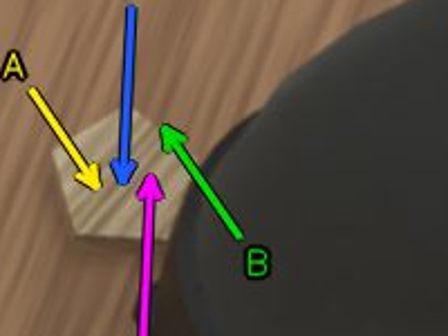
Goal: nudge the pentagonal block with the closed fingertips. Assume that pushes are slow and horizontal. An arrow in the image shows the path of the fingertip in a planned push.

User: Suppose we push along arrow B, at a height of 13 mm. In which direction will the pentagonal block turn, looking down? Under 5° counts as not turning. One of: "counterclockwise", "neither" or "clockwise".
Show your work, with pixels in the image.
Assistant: The push goes from [239, 236] to [165, 129].
In the image, it goes mostly up.
The center of mass is at [121, 186]. Projected to the push's height, it's at [122, 182].
The push's line passes right of the center of mass.
Pushing up, right of the center of mass, turns it counterclockwise.
Answer: counterclockwise
